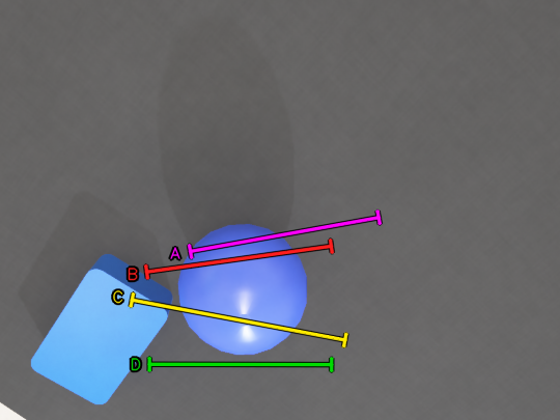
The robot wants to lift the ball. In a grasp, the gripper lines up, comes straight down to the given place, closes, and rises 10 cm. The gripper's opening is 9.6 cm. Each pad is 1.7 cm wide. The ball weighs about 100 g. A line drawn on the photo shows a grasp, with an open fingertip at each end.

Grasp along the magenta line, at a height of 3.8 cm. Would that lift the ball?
No
